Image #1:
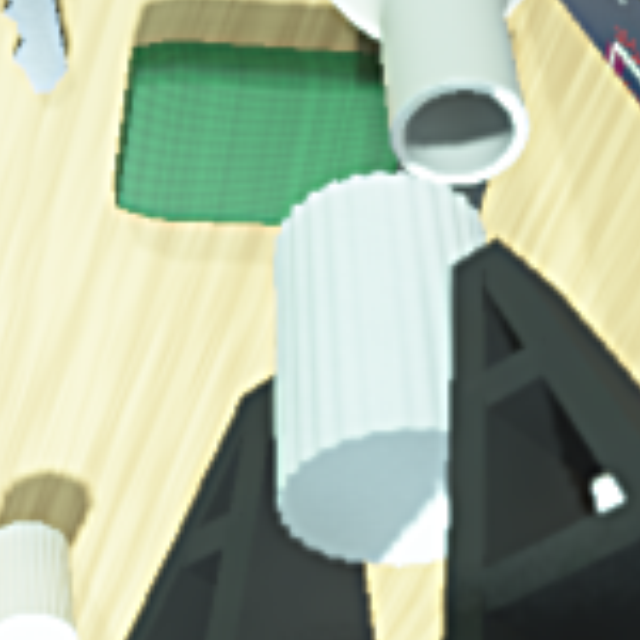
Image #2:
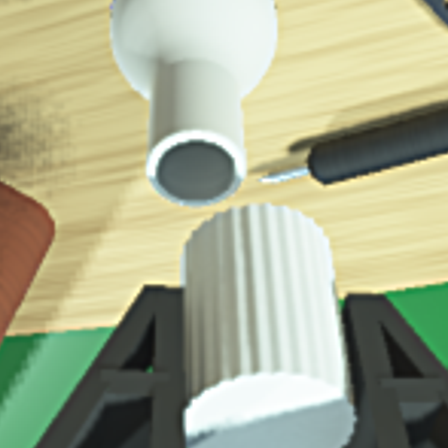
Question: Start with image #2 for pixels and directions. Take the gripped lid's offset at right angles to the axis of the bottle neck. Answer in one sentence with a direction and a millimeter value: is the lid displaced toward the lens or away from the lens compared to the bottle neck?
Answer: It is displaced 4.0 mm away from the lens.

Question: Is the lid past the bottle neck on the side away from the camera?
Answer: Yes

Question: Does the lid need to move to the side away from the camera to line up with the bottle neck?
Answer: No

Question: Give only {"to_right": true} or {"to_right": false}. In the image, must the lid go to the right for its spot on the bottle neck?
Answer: {"to_right": false}
